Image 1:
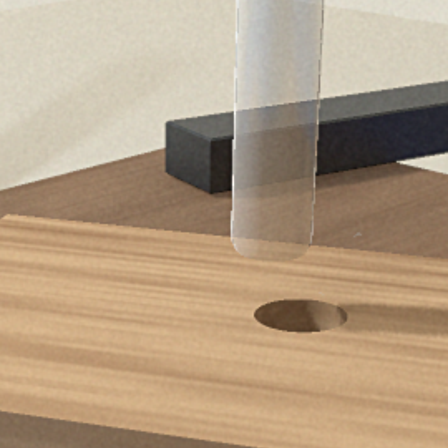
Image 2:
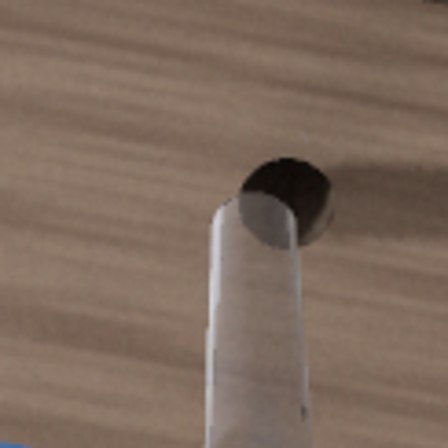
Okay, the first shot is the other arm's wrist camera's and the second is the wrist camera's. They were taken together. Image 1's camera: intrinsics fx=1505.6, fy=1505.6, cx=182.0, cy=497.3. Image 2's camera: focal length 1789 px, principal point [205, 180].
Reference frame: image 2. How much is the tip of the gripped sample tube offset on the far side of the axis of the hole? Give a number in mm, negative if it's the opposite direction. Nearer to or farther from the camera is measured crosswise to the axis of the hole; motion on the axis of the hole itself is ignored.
-0.2
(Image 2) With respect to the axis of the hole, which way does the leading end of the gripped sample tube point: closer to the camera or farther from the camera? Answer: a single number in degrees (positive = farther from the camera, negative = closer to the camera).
-3
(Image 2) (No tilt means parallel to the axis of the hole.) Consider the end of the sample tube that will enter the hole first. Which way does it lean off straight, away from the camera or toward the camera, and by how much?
Toward the camera, 3°
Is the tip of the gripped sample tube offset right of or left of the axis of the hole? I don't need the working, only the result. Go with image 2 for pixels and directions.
Left
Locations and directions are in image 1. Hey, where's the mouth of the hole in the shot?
[300, 315]
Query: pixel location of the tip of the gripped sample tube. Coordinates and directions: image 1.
[271, 247]
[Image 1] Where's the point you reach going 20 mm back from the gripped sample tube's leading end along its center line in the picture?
[278, 60]
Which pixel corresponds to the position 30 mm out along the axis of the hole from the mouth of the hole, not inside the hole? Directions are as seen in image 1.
[311, 32]
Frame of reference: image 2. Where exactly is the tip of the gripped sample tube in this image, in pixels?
[254, 227]
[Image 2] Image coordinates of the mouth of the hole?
[287, 204]
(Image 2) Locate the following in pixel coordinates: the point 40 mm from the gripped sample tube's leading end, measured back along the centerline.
[258, 428]
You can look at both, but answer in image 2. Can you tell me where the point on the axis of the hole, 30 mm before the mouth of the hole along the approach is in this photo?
[291, 318]
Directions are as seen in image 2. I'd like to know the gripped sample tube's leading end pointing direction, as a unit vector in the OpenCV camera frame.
[0.02, -0.38, 0.92]
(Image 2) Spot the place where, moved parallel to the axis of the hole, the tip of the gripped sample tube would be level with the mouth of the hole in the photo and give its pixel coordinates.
[254, 202]
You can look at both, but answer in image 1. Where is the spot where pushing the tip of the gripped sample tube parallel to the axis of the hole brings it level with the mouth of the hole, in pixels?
[269, 313]
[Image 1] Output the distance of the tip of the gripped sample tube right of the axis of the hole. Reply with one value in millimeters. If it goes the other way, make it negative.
-3.4
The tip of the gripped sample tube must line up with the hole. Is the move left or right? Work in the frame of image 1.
Right
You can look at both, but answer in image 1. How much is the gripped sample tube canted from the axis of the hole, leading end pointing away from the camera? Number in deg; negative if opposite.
3
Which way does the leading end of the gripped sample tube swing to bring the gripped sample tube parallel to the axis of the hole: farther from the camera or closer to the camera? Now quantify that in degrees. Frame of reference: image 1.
Closer, 3°
